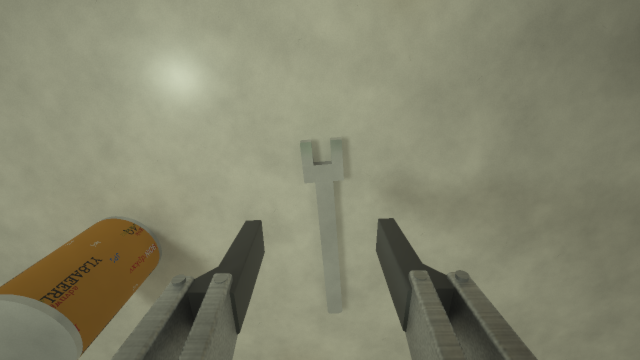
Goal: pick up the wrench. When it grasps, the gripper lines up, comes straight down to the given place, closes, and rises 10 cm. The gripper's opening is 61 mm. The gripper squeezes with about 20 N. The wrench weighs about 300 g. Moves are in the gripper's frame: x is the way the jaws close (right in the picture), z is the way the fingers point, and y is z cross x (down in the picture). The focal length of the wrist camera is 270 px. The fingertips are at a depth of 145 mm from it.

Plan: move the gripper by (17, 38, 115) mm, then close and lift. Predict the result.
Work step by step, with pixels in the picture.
Open fingertips: (306, 204) and (368, 203)
Their height above the table: 5 mm
Way in: clear.
The fingers overlap it by 5 mm from their tips.
Width at the pads: 16 mm
Once gripped, the pads press on it head-on.
Weight: about 300 g
Center of mass: (328, 228), 27 mm horizontally from the middle of where it's gripped
The pads can hold that.
Answer: It's held firmly, and lifts cleanly.

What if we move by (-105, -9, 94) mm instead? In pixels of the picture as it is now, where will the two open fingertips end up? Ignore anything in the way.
(159, 168) and (231, 167)

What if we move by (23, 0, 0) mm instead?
(305, 236) and (419, 234)

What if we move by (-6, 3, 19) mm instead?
(258, 224) and (359, 222)

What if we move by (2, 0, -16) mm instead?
(261, 255) and (387, 253)
